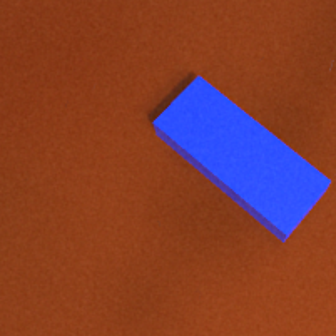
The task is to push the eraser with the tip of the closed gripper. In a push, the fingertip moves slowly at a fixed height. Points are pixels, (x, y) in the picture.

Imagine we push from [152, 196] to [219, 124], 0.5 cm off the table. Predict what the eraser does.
It slides, and turns clockwise by about 40° (seen from above).
